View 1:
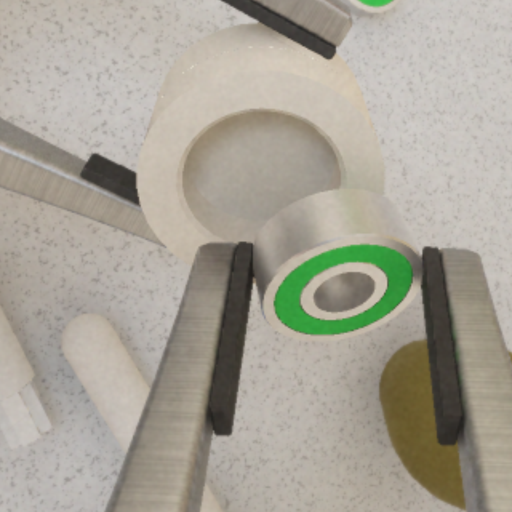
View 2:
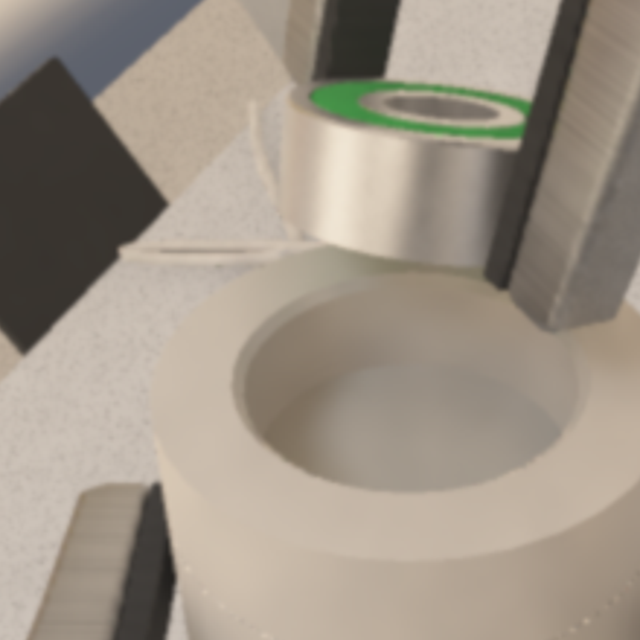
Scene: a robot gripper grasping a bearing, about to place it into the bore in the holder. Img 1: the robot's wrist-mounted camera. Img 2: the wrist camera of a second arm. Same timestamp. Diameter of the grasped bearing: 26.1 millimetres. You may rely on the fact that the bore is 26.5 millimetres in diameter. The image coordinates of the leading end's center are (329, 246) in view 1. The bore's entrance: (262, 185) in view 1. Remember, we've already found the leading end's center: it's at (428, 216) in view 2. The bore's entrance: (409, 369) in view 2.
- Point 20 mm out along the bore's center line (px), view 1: (263, 259)
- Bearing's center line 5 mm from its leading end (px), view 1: (337, 269)
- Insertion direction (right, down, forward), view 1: [-0.06, -0.45, 0.89]
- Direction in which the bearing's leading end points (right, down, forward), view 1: [-0.21, -0.64, 0.74]
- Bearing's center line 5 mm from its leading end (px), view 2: (435, 160)
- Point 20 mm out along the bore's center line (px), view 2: (404, 144)
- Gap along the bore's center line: 6.0 mm
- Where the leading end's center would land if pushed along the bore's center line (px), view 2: (429, 275)
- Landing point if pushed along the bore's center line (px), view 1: (326, 225)
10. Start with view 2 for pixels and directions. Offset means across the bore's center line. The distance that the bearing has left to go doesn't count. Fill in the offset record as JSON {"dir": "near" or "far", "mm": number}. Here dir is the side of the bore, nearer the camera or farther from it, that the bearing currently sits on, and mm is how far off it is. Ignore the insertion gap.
{"dir": "far", "mm": 13.5}
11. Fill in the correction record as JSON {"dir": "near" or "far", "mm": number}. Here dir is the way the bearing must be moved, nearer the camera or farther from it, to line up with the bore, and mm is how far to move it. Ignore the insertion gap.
{"dir": "near", "mm": 13.5}
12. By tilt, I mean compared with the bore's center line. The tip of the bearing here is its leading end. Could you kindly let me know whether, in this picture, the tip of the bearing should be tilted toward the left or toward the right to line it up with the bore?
The tip should be tilted toward the right.
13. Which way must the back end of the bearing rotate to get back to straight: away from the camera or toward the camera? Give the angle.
Toward the camera, 15°
